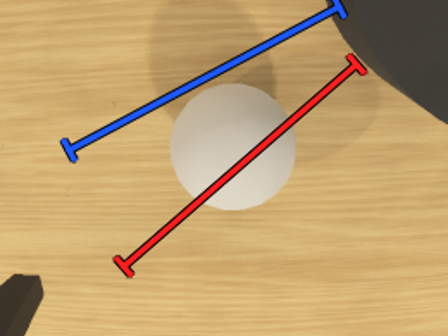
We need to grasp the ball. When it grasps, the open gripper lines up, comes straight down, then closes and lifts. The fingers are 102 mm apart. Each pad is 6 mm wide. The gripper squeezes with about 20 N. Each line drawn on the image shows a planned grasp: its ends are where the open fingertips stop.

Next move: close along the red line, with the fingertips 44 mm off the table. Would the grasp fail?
Yes.
